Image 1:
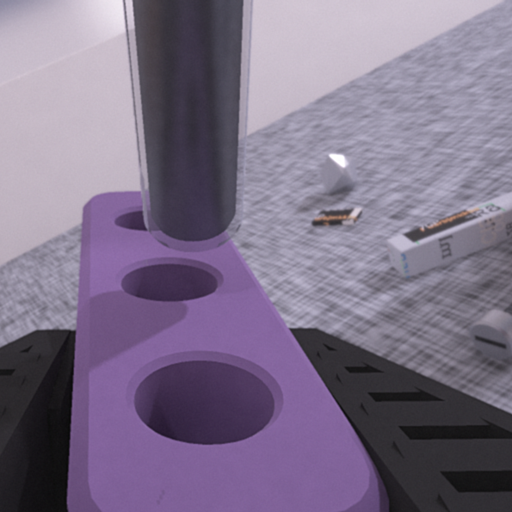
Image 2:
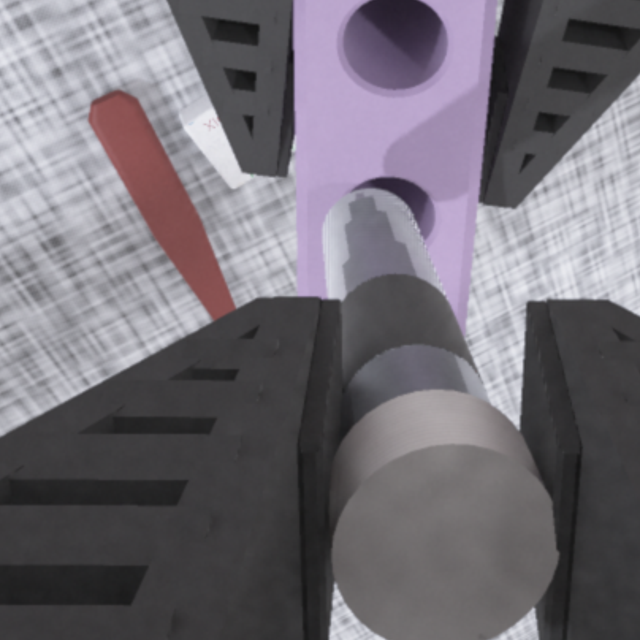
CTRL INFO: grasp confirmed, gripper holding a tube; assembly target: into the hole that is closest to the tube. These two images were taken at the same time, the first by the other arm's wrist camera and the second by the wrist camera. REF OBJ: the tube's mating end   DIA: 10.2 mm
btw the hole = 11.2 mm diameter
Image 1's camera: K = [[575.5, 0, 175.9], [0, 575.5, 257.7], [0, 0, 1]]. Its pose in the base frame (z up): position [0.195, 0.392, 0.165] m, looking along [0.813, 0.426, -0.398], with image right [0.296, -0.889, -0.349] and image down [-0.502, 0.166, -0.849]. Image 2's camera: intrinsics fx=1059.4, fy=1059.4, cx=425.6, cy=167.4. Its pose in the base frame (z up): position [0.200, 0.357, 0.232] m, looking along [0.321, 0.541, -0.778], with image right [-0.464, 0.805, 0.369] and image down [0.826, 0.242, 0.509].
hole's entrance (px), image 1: (169, 277)
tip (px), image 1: (193, 223)
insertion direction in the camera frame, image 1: [-0.01, 0.93, 0.38]
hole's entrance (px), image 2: (388, 219)
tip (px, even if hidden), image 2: (369, 232)
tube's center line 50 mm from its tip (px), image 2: (423, 453)
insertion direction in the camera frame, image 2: [-0.01, -0.53, 0.85]
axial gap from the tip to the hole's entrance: 7.8 mm
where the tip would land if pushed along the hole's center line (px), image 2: (371, 192)
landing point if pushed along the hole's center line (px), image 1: (192, 290)
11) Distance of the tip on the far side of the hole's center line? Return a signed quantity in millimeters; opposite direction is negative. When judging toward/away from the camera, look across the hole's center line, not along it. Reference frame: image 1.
-3.3
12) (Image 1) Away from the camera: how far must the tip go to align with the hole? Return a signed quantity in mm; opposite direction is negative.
3.3
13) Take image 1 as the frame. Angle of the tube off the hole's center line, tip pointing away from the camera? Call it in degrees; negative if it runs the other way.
20
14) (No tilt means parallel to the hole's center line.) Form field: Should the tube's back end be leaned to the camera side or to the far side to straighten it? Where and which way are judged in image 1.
The back end should be leaned 20° to the far side.
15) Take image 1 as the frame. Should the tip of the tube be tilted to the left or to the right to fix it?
The tip should be tilted to the left.
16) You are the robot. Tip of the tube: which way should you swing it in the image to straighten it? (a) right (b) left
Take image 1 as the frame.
b
